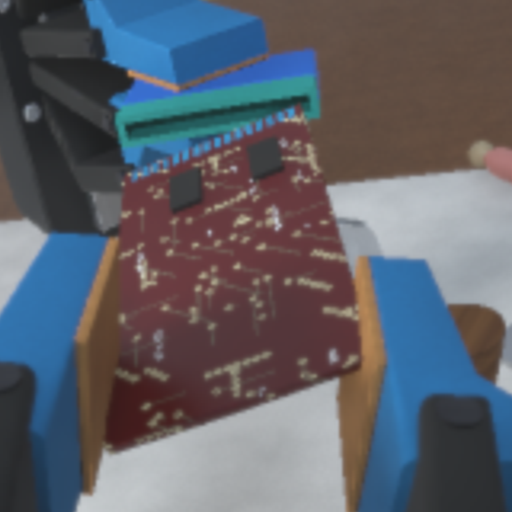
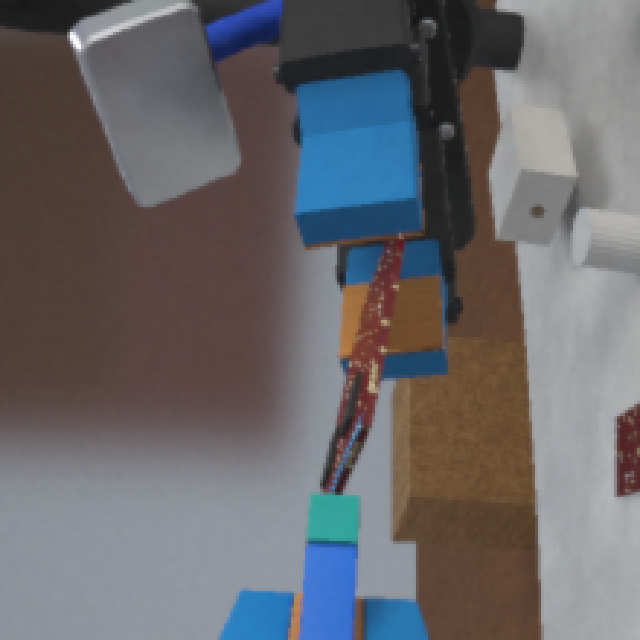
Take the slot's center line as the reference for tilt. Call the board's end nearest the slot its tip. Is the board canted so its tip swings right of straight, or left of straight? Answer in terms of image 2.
Left
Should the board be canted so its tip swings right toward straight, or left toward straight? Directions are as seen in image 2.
Right
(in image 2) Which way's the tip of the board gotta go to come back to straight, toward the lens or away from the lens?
Away
